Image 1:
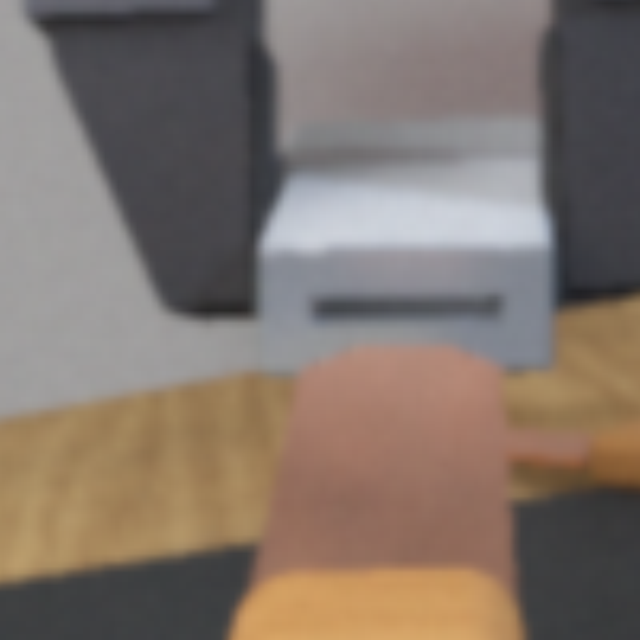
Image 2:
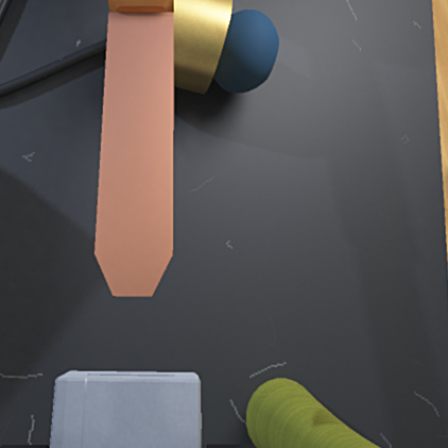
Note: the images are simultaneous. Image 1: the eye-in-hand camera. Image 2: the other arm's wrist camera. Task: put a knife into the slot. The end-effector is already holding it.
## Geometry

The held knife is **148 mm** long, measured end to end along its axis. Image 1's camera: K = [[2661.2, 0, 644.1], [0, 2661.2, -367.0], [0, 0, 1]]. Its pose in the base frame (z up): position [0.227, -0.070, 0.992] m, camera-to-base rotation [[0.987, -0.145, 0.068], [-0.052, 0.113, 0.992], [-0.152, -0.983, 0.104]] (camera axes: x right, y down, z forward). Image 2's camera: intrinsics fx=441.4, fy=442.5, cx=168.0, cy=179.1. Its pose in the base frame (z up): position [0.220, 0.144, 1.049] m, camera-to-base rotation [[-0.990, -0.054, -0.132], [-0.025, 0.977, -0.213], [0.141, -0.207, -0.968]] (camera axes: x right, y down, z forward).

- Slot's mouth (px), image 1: [406, 310]
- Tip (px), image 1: [403, 350]
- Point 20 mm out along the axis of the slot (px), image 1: [399, 370]
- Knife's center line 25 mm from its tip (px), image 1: [395, 440]
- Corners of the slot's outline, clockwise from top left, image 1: [310, 298], [501, 295], [501, 322], [310, 325]
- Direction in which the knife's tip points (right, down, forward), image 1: [-0.07, 0.02, 1.00]
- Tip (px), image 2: [132, 296]
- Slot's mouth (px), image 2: [130, 375]
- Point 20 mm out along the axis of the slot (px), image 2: [134, 264]
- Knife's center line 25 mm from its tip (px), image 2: [136, 172]
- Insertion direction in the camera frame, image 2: [-0.01, 0.95, -0.30]
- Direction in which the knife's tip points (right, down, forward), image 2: [-0.01, 0.95, -0.31]
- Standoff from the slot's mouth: 14 mm
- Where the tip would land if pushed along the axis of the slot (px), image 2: [129, 375]
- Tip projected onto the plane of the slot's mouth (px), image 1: [407, 310]
